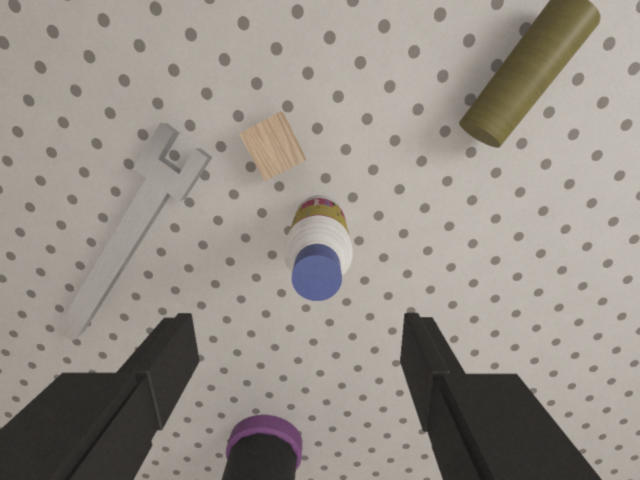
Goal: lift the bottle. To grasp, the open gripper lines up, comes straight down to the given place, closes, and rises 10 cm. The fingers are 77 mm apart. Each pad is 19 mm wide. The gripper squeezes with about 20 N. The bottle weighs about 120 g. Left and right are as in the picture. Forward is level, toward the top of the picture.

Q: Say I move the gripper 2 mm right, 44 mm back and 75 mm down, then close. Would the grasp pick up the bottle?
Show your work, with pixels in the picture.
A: Open fingertips: (253, 322) and (371, 322)
Their height above the table: 106 mm
Way in: clear.
Between the pads: nothing. They close 17 mm to the side of it.
Answer: No

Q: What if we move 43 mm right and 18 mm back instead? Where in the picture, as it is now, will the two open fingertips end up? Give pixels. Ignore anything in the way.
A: (311, 377) and (509, 377)

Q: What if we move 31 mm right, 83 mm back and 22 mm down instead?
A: (290, 445) and (436, 446)

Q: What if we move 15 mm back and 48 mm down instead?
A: (234, 305) and (378, 305)

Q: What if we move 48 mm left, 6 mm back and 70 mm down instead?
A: (163, 273) and (291, 273)

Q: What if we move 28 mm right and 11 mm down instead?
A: (274, 321) and (464, 321)

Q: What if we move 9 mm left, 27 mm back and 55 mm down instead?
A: (223, 316) and (358, 316)

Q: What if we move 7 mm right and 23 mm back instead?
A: (221, 386) and (414, 386)

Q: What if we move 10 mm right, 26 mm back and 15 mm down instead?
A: (239, 365) and (412, 365)
